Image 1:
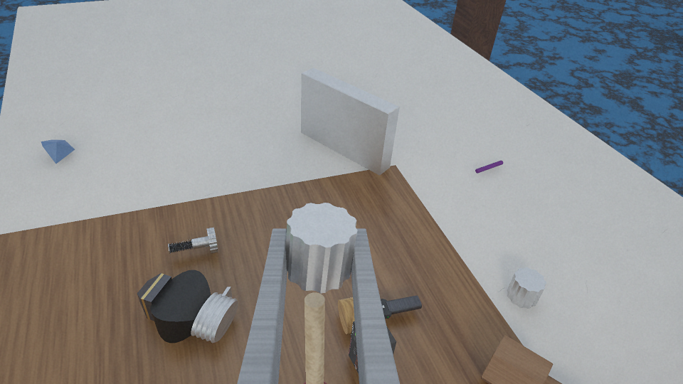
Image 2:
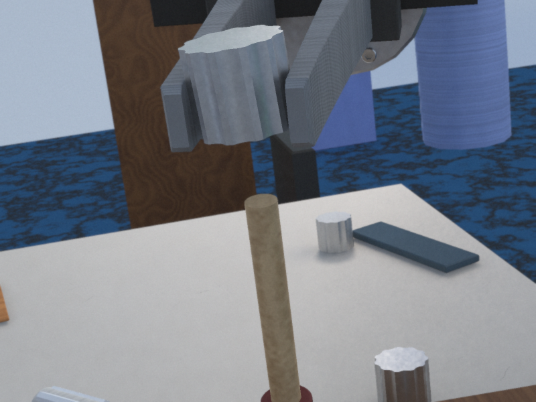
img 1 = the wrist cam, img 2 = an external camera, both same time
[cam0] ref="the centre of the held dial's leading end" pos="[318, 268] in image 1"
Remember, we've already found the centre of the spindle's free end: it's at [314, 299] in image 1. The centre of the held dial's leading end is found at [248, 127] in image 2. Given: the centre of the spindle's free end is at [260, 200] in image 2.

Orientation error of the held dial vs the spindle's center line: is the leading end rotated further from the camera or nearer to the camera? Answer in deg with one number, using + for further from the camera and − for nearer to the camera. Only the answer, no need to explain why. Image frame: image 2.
-3.1
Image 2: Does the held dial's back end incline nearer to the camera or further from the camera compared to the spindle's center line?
Further
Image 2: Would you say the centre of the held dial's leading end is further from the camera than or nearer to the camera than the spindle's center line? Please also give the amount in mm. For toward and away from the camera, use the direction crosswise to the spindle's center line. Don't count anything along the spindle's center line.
2 mm further
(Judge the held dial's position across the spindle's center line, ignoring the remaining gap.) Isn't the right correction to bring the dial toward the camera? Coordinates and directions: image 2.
Yes
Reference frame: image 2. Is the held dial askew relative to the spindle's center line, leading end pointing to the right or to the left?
Right
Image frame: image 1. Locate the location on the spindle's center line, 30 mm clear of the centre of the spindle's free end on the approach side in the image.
[314, 233]
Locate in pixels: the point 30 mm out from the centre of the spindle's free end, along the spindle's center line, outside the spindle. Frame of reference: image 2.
[244, 69]
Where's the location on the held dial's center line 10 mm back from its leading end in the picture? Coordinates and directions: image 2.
[239, 82]
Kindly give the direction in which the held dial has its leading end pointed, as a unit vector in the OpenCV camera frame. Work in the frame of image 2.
[0.18, 0.92, 0.36]
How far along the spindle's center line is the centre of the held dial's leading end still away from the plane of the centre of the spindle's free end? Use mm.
17 mm
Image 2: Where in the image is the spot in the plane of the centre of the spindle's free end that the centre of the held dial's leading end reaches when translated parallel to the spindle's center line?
[257, 197]
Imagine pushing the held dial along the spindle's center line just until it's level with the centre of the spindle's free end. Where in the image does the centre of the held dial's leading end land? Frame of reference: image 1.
[317, 303]
